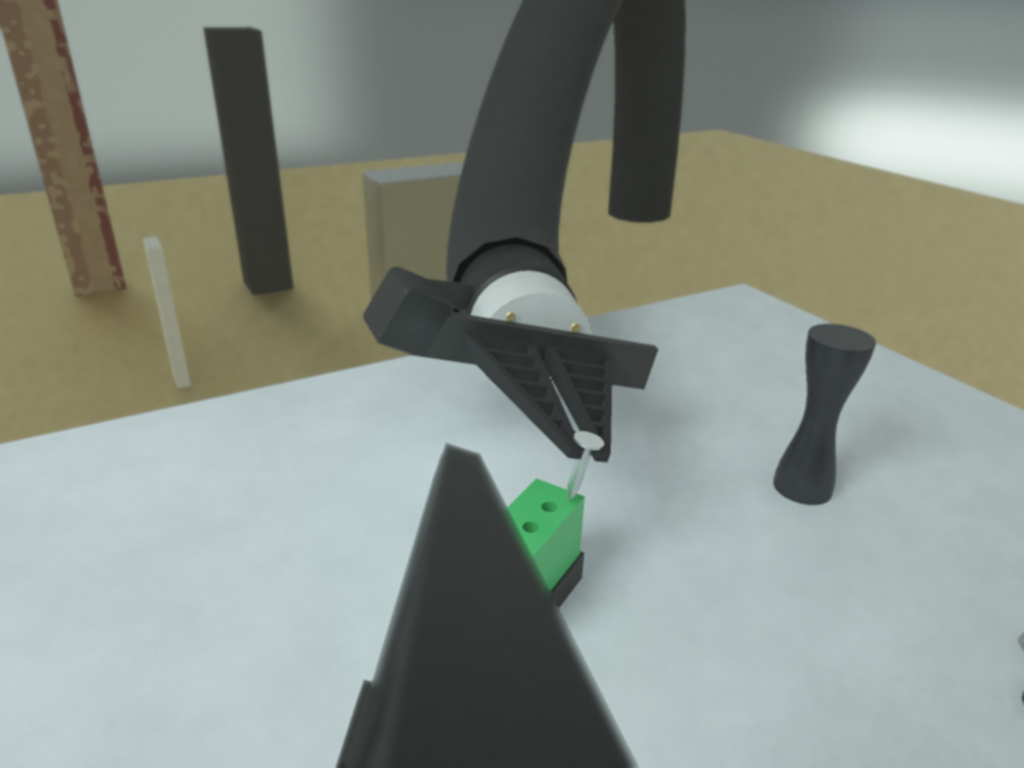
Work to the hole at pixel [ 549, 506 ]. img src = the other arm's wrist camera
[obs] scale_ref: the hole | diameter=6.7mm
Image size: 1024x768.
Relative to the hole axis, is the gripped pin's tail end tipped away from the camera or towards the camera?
away
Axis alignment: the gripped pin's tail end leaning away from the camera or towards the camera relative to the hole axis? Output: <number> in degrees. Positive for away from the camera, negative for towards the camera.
+5
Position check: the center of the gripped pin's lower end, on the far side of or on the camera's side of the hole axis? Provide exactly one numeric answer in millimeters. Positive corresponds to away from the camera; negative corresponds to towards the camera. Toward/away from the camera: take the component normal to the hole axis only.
+3.5
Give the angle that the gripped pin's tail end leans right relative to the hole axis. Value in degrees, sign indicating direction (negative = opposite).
+12
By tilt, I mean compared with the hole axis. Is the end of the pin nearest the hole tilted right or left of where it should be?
left
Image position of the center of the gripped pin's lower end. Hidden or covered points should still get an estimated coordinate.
(568, 502)
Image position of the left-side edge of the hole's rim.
(541, 506)
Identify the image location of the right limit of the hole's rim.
(557, 507)
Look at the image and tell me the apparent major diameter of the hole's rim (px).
17
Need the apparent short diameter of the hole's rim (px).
10
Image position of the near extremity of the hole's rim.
(548, 512)
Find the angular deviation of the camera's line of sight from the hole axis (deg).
52
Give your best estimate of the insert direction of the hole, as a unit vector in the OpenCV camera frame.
[-0.02, 0.88, 0.48]
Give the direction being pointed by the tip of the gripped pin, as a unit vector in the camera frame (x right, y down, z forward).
[-0.24, 0.88, 0.41]
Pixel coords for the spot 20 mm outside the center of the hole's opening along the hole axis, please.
(551, 466)
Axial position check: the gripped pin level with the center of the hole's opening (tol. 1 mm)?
yes
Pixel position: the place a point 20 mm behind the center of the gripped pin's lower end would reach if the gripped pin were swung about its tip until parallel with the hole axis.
(571, 461)
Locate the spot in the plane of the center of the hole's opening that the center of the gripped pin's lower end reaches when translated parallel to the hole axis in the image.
(568, 502)
